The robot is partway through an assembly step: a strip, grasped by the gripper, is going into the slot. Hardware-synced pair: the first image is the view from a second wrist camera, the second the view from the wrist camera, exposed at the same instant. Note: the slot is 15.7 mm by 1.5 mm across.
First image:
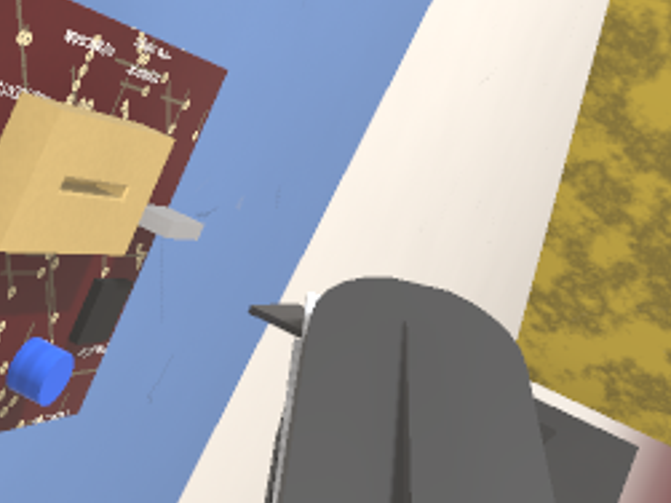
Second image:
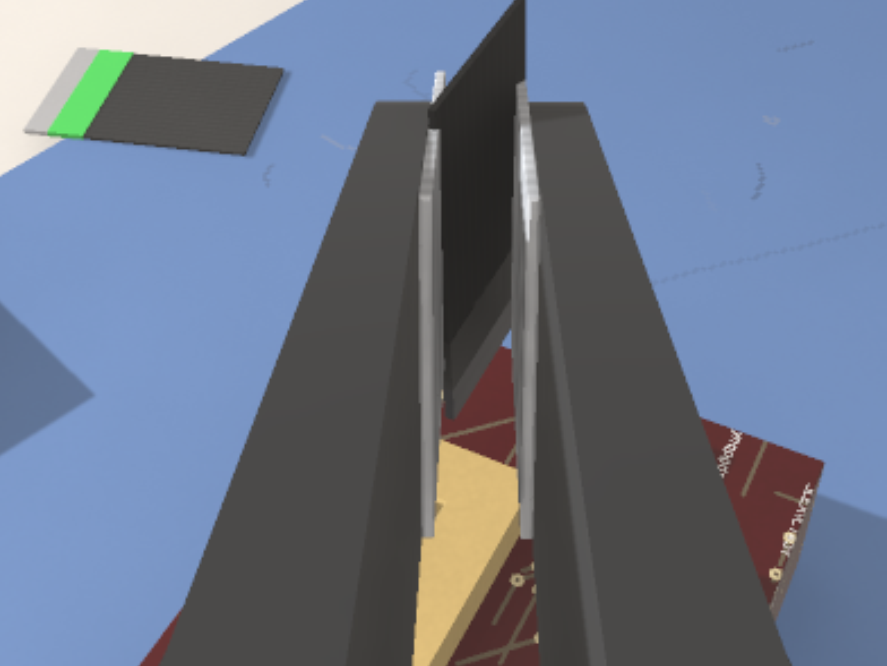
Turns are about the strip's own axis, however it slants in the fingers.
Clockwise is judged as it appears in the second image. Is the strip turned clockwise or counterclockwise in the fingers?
clockwise
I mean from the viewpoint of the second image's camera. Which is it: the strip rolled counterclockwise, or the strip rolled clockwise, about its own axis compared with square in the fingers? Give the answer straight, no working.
clockwise
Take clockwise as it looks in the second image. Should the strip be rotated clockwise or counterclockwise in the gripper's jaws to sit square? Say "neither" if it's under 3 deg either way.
counterclockwise
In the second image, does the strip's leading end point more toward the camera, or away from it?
away
